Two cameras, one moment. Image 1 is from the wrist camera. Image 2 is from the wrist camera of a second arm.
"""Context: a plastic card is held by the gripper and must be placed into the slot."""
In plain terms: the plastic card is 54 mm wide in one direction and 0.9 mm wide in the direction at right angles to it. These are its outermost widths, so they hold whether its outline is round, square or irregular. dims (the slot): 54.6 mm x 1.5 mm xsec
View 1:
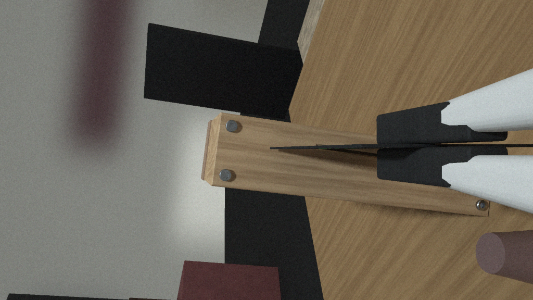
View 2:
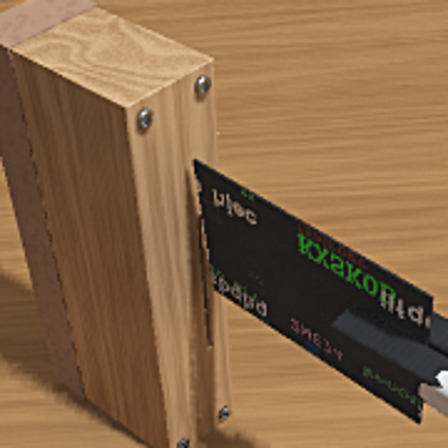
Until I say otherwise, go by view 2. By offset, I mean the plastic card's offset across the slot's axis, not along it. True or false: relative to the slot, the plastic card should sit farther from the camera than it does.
True
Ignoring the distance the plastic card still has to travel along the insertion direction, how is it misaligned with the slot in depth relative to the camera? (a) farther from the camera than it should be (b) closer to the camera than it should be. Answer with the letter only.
b
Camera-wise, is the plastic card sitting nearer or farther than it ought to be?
nearer
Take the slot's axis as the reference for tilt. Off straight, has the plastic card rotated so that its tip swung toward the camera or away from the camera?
Toward the camera
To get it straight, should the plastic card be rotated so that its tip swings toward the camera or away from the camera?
Away from the camera
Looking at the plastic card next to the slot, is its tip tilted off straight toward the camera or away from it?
Its tip is tilted off toward the camera.
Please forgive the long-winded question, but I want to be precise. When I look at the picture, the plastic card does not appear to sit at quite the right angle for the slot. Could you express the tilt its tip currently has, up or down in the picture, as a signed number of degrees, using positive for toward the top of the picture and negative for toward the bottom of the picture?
+1.9°
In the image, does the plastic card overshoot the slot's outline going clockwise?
No.
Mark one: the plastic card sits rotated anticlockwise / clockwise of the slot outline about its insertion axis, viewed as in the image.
anticlockwise
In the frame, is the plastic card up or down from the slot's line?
It's up from the line in the frame.
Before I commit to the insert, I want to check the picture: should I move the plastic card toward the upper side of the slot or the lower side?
Move it toward the lower side in the picture.
